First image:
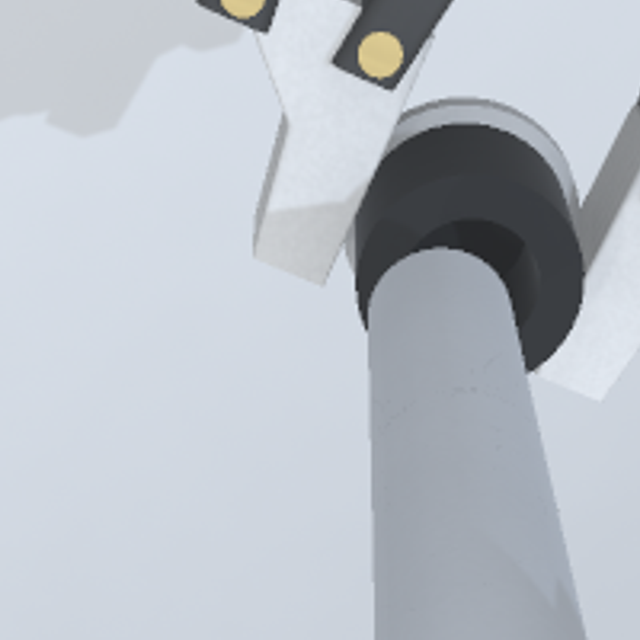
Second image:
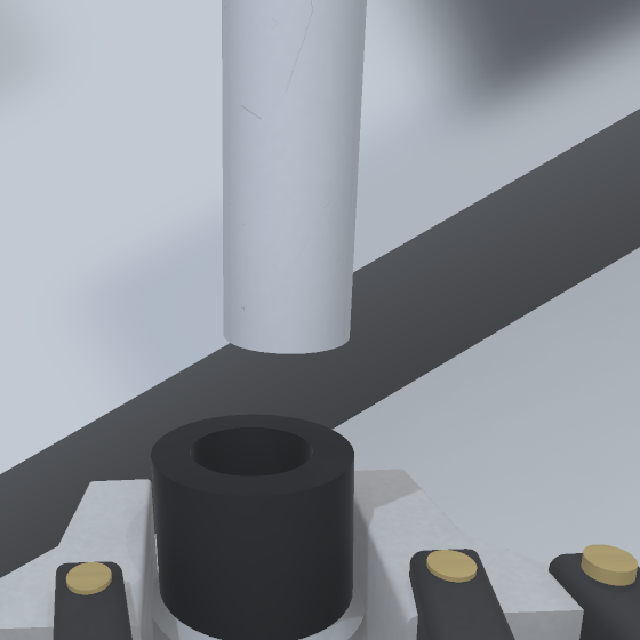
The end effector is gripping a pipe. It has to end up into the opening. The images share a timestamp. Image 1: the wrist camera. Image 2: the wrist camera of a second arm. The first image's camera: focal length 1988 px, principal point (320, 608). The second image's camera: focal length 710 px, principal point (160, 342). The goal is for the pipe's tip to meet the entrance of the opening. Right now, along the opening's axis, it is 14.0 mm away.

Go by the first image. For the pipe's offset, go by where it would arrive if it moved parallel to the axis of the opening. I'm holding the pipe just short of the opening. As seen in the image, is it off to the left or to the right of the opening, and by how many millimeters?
To the left, 3 mm
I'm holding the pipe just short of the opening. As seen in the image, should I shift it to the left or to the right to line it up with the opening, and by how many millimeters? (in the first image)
To the right, 3 mm
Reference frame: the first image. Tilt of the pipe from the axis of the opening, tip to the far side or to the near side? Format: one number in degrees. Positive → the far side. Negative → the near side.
3
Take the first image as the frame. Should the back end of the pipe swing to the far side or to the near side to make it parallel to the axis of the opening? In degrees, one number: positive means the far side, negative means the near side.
3
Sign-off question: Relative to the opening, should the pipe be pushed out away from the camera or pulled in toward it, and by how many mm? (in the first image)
Out away from the camera, 3 mm
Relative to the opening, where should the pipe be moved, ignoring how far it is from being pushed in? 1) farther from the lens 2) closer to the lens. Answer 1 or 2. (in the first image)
1
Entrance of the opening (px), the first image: (470, 285)
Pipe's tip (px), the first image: (439, 318)
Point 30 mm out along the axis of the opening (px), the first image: (488, 405)
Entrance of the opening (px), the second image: (250, 449)
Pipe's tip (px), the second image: (285, 334)
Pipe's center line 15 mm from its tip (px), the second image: (288, 200)
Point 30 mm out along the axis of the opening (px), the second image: (243, 192)
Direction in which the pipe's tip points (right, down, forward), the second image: [0.03, 0.95, 0.30]
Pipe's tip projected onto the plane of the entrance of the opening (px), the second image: (287, 449)
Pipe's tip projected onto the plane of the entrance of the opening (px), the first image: (433, 267)
